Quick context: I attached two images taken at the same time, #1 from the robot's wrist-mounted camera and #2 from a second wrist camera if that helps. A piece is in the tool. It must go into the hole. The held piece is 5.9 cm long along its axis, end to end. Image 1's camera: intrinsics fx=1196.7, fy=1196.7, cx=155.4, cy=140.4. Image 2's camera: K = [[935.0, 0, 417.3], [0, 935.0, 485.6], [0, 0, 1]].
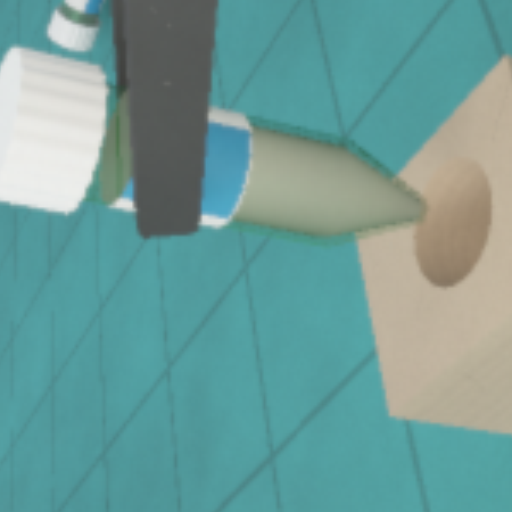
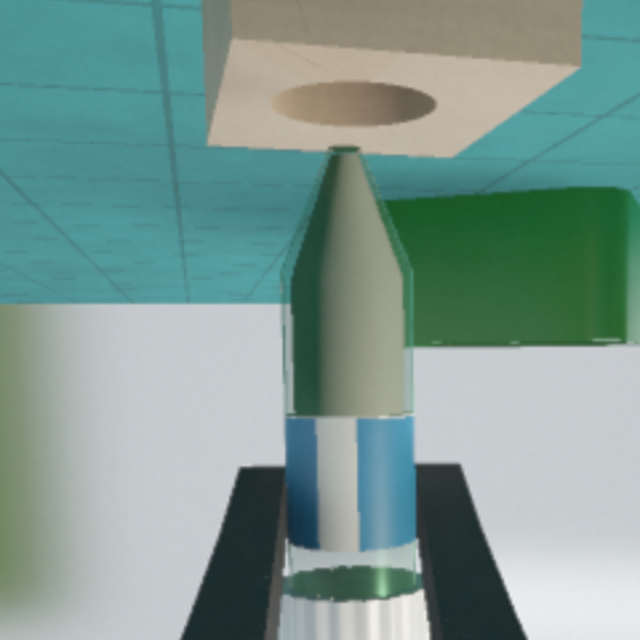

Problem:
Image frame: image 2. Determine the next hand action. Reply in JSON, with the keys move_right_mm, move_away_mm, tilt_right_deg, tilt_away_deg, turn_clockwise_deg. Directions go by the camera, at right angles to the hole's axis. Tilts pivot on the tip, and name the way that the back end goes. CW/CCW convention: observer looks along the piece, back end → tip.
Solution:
{"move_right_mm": 1.1, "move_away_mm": -0.1, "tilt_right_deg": 0, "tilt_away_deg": 0, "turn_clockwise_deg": 0}
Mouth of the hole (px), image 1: (451, 221)
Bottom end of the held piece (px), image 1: (420, 210)
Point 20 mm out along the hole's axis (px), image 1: (321, 194)
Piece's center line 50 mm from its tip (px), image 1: (69, 136)
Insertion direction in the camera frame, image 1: [0.93, 0.20, 0.32]
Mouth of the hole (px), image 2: (353, 106)
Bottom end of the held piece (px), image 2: (344, 148)
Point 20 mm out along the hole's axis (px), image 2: (357, 293)
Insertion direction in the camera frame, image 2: [-0.01, -0.99, -0.13]
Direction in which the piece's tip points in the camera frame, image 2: [-0.01, -0.99, -0.13]
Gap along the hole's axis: 4.5 mm
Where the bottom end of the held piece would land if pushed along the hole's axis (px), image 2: (343, 106)
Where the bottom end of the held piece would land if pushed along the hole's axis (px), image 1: (448, 216)
